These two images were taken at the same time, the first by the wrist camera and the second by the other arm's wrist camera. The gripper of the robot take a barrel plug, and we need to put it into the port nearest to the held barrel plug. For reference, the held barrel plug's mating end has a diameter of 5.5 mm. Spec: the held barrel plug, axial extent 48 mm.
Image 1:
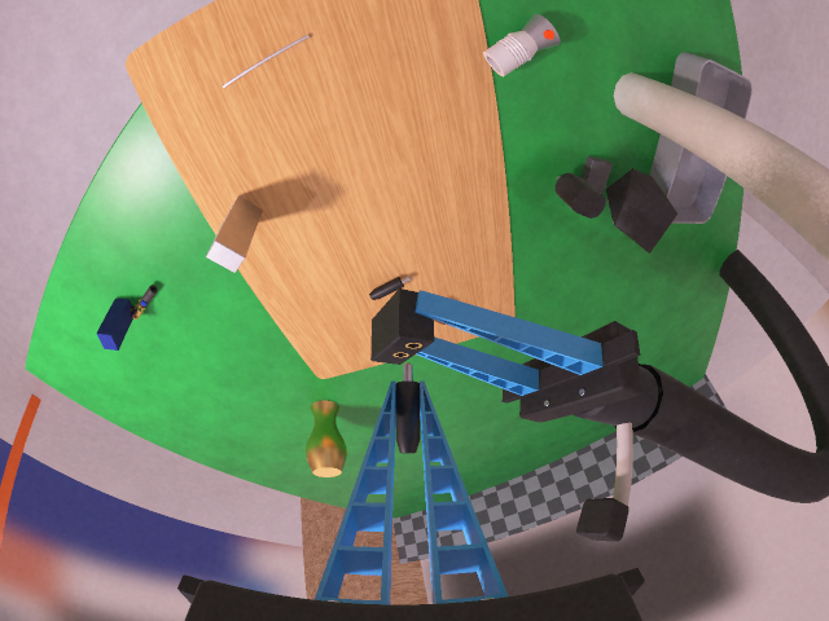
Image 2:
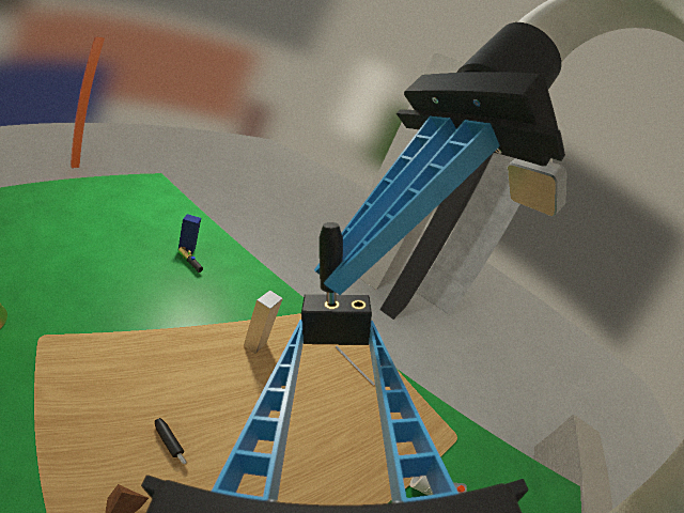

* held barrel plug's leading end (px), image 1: (407, 363)
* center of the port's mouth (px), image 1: (400, 355)
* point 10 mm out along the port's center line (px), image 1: (401, 372)
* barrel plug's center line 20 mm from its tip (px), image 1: (407, 400)
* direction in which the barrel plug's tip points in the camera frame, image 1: [-0.01, -0.90, 0.43]
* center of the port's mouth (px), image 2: (331, 304)
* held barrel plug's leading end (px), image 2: (331, 302)
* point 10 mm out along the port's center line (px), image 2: (332, 290)
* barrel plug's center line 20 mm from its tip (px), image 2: (331, 272)
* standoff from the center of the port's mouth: 4 mm
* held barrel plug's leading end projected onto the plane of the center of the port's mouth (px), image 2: (331, 308)
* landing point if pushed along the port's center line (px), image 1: (407, 356)
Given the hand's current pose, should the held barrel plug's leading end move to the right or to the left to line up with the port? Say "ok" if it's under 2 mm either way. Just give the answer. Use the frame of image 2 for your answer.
ok
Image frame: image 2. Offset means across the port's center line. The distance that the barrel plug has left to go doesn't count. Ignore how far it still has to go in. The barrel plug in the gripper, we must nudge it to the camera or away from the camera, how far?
Away from the camera, 4 mm.
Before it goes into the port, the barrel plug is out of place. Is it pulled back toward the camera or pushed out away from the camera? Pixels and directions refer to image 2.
Pulled back
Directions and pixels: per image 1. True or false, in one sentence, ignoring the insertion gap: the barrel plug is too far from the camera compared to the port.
True, it is too far from the camera.
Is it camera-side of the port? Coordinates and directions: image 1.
No.
